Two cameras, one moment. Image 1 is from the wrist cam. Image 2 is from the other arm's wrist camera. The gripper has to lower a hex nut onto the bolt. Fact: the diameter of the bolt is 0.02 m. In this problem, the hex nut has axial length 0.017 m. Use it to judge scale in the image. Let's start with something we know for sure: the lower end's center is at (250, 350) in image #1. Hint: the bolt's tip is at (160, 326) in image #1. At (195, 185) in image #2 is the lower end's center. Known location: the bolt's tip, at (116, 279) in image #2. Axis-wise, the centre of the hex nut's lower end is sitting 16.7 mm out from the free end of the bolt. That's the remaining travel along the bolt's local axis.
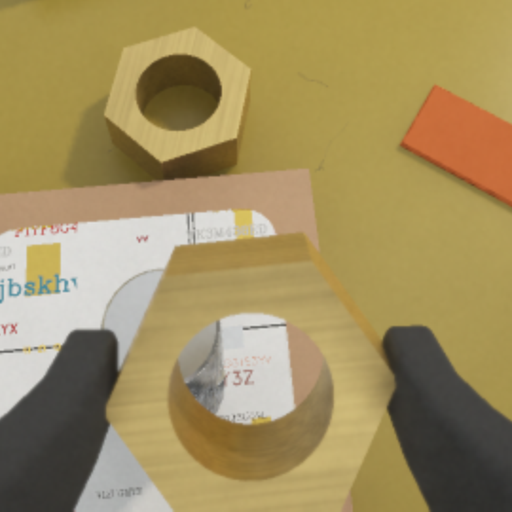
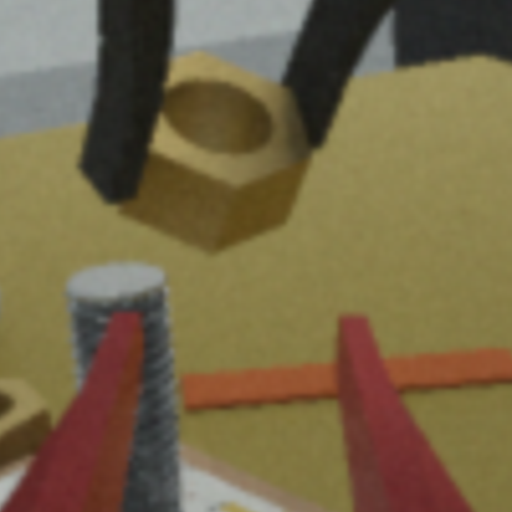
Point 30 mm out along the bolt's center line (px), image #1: (143, 273)
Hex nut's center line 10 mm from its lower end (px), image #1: (251, 376)
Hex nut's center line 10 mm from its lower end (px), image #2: (208, 145)
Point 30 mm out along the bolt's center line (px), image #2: (102, 124)
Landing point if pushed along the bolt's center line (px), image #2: (200, 269)
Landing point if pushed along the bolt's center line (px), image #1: (250, 373)
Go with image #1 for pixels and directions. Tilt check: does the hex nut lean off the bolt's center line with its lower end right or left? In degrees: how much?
0 degrees
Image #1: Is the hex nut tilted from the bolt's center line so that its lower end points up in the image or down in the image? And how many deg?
31 degrees up
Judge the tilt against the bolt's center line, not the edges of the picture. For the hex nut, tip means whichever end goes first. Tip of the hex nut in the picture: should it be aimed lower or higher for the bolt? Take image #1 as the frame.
lower
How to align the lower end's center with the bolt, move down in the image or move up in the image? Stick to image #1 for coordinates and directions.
Up
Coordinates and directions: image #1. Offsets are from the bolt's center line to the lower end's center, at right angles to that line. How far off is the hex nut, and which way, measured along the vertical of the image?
7 mm toward the bottom
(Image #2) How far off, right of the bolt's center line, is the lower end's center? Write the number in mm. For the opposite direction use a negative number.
16
